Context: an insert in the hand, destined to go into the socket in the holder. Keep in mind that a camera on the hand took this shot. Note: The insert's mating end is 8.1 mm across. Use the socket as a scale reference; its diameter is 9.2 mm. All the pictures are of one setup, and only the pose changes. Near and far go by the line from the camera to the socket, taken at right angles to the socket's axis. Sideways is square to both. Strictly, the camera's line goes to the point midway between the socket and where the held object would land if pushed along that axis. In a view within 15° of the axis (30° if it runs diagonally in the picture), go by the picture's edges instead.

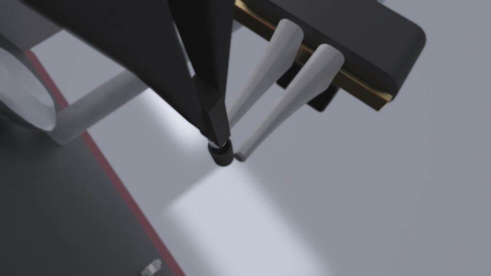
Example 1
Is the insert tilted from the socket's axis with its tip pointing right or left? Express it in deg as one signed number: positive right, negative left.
0.0
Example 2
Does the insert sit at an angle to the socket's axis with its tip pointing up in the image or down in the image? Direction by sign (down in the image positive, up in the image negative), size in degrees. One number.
0.0
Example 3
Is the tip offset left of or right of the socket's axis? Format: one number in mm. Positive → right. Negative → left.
0.0
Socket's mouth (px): (219, 146)

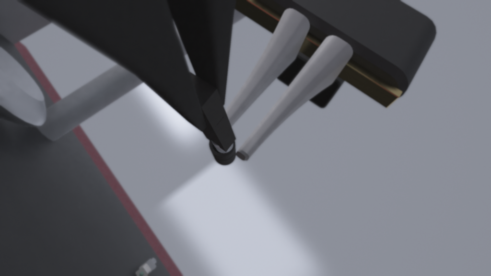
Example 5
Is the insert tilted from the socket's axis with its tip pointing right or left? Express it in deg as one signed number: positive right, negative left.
6.6
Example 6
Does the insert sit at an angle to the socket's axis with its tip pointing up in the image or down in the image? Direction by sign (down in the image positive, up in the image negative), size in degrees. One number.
5.0
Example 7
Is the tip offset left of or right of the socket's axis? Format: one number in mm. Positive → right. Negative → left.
1.2
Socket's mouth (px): (222, 143)

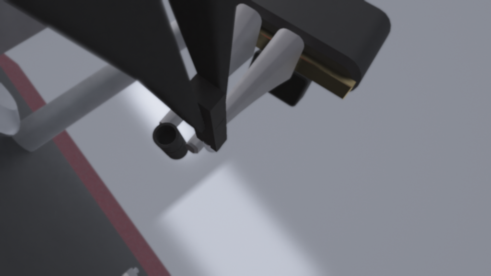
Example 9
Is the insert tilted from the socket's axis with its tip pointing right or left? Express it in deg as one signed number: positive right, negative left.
-2.3
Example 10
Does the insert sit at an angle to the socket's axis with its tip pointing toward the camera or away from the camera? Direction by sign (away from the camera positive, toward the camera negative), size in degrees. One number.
-0.6
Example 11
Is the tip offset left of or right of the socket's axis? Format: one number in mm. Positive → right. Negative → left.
16.0
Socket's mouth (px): (165, 134)

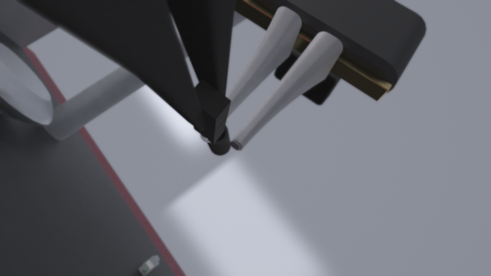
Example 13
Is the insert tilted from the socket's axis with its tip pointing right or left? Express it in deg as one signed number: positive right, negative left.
-4.7
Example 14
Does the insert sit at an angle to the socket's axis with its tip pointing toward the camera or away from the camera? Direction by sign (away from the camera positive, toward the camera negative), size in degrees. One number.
6.8
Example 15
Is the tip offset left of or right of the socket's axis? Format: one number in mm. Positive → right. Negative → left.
-3.2
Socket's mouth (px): (215, 132)

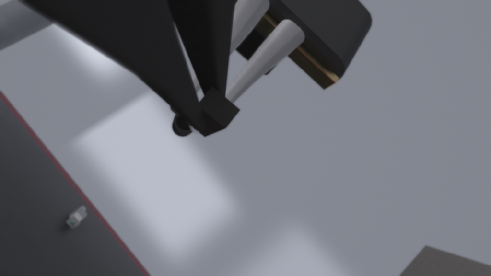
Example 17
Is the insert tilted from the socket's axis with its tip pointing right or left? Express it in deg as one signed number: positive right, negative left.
0.0
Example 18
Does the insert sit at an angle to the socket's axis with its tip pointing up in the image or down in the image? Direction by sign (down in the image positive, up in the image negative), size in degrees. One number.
0.0
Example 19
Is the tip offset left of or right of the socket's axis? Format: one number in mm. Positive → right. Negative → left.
4.3
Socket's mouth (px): (186, 121)

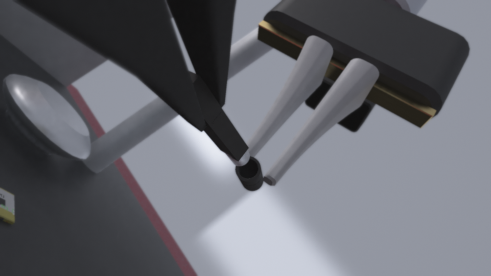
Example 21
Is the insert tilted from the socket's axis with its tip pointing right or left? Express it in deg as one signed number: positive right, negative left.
8.5
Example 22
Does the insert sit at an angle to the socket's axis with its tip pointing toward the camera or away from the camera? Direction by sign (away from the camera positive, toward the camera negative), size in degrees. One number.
-16.0
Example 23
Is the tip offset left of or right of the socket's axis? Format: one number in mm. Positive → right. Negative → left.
-1.1
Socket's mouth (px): (248, 168)

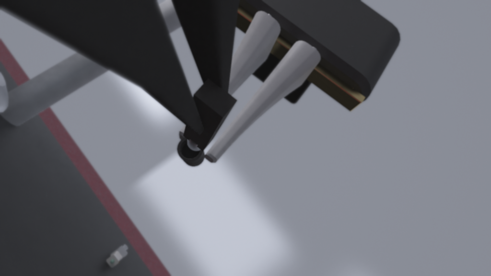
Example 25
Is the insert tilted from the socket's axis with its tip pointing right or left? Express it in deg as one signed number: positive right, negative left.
-9.4
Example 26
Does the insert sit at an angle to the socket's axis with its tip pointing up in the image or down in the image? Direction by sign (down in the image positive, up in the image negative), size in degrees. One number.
4.8
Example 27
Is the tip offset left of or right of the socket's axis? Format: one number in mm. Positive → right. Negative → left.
3.2
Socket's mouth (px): (190, 148)

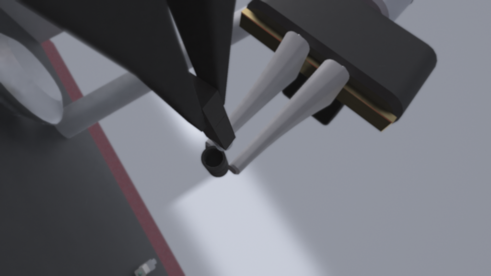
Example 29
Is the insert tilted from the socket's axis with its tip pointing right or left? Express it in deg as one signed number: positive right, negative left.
4.5
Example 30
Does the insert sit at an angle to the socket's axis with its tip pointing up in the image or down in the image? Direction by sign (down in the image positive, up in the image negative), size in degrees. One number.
2.4
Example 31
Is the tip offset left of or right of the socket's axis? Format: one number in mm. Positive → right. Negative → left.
6.0
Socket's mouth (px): (213, 157)
